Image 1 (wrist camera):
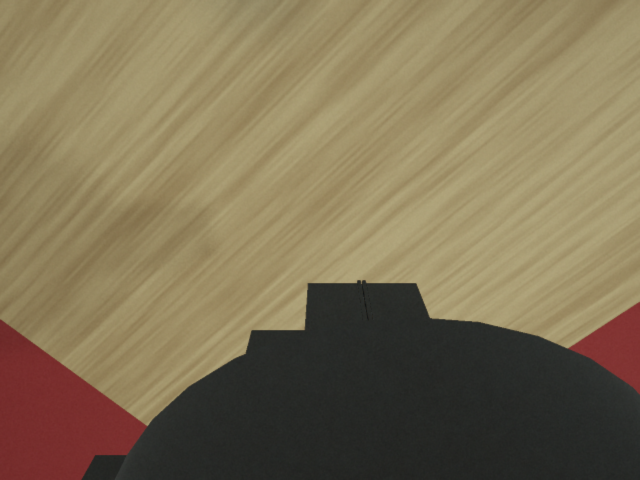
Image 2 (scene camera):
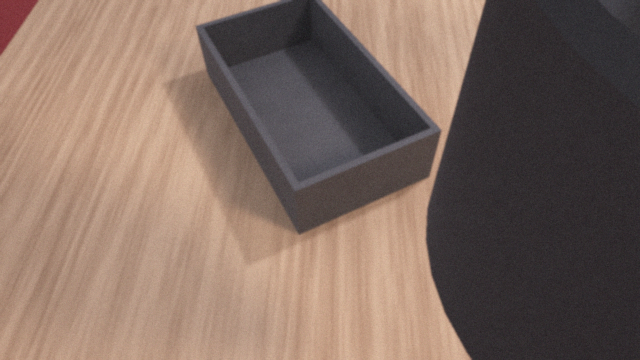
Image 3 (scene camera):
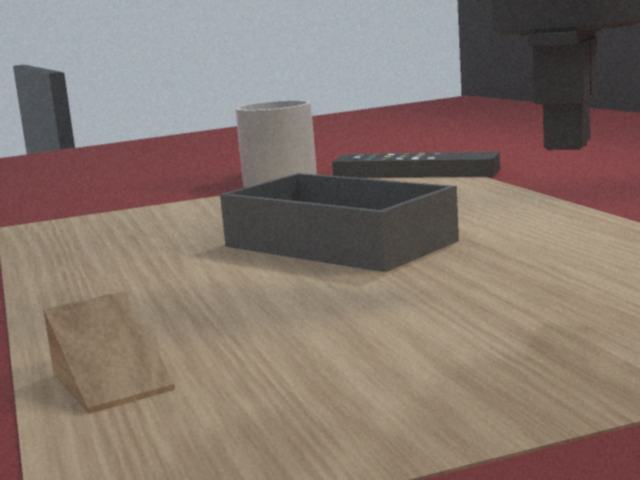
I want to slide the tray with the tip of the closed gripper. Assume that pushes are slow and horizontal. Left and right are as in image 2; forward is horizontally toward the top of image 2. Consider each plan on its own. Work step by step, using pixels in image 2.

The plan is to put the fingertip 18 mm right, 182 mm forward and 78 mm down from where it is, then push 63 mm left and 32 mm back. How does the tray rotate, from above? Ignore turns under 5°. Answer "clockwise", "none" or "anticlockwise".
Center of mass: (307, 104)
Path: (444, 114) to (348, 153)
Looking along the push, its line passes 42 mm left of the center of mass.
Pushing on the left turns it clockwise.
Answer: clockwise

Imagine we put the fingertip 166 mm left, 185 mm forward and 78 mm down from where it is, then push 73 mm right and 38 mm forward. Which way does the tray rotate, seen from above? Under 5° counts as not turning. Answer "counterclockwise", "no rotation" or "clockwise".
Center of mass: (307, 104)
Path: (161, 114) to (276, 75)
Looking along the push, its line passes 44 mm left of the center of mass.
Pushing on the left turns it clockwise.
Answer: clockwise

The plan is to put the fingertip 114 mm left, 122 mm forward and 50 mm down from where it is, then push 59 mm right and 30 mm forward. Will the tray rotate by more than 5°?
Center of mass: (307, 104)
Path: (219, 159) to (330, 117)
Looking along the push, its line passes 35 mm right of the center of mass.
Pushing on the right turns it counterclockwise.
Answer: Yes

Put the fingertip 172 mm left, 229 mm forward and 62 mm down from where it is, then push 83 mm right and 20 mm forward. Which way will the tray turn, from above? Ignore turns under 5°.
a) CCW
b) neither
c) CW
Center of mass: (307, 104)
Path: (158, 52) to (281, 33)
Looking along the push, its line passes 67 mm left of the center of mass.
Pushing on the left turns it clockwise.
Answer: c
